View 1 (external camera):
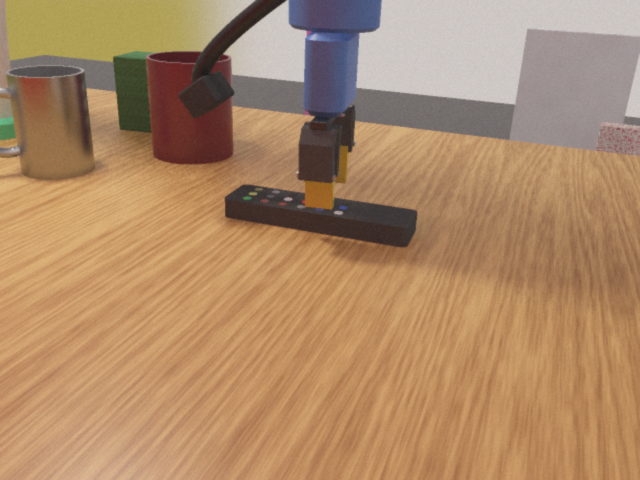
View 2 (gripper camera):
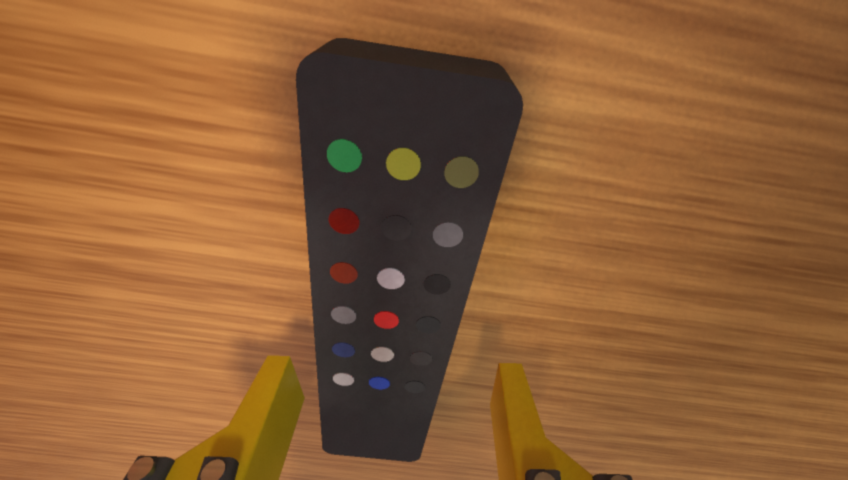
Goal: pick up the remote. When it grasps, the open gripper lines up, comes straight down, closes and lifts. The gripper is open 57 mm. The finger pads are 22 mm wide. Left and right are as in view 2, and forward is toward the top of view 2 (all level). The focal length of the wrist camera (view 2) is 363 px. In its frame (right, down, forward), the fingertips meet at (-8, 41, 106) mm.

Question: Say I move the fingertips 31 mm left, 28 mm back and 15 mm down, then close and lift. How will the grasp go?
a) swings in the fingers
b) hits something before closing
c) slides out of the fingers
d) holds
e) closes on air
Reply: b
